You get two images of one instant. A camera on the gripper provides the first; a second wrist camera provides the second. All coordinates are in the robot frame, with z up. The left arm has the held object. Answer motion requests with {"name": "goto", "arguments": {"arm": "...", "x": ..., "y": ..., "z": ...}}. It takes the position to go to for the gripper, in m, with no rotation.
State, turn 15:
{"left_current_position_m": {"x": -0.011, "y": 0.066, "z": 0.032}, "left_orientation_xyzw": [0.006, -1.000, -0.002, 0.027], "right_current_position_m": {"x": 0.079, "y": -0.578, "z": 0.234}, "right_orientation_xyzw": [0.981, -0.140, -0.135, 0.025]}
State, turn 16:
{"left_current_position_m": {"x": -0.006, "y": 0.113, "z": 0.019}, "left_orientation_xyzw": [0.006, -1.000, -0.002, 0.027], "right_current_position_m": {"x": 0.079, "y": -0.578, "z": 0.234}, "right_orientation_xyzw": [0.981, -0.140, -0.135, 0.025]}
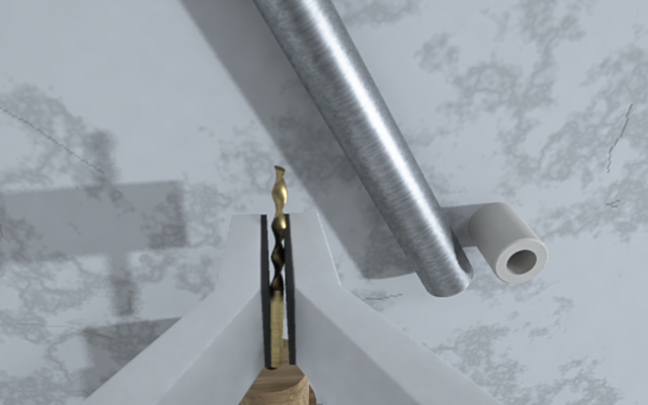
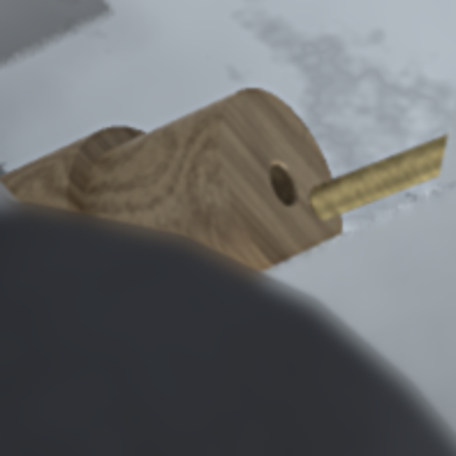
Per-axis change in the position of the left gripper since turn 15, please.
{"x": 0.005, "y": 0.047, "z": -0.013}
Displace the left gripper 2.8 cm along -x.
{"name": "goto", "arguments": {"arm": "left", "x": -0.034, "y": 0.113, "z": 0.019}}
